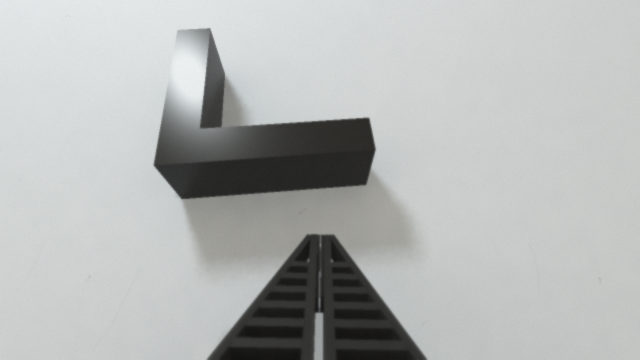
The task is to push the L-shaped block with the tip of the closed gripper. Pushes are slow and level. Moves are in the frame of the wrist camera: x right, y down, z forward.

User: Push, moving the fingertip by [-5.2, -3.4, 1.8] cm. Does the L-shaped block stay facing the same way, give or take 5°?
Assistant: No.

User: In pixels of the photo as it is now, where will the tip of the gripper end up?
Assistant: [199, 154]

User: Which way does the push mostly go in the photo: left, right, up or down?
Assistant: left

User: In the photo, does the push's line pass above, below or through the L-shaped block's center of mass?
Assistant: Below it
